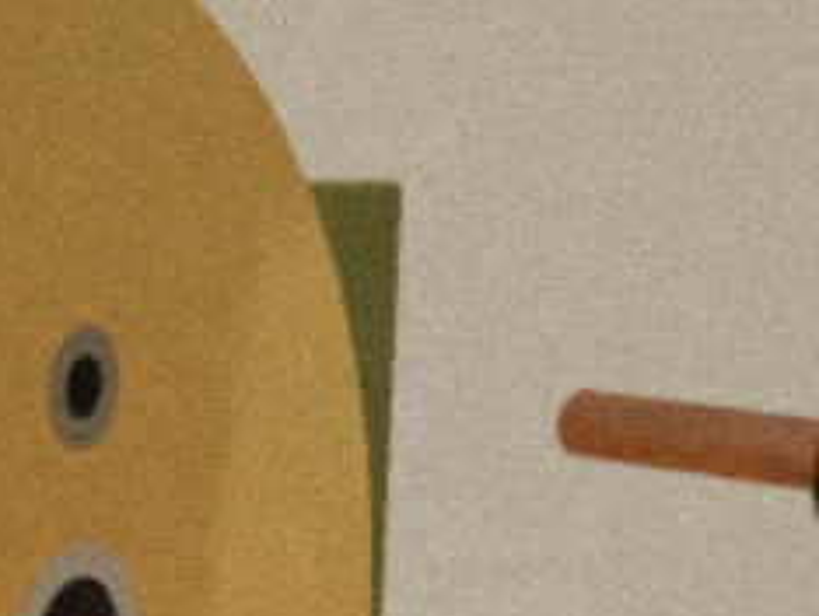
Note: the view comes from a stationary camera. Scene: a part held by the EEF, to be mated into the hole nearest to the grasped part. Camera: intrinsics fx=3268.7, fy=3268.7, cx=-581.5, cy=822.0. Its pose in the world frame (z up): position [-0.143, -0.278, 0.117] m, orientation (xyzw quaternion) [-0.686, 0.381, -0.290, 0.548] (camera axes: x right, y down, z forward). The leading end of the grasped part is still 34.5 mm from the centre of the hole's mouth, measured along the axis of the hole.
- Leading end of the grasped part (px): [570, 421]
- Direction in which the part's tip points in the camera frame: [-0.61, -0.22, 0.76]
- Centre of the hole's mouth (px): [83, 387]
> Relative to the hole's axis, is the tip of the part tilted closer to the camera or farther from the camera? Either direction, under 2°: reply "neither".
Farther
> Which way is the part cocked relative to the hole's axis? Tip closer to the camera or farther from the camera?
Farther
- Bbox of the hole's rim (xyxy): [64, 353, 102, 420]
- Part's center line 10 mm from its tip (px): [724, 442]
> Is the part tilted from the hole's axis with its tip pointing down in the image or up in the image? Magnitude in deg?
Up, 4°
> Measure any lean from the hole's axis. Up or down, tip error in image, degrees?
Up 4°
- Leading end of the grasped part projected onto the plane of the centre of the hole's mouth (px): [76, 387]
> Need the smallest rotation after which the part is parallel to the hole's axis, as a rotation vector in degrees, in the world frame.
[-3, 1, 8]
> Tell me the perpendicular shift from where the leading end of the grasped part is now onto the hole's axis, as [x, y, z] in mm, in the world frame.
[0.9, -0.2, 0.0]
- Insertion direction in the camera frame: [-0.71, -0.15, 0.69]
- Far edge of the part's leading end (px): [583, 422]
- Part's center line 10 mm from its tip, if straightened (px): [736, 432]
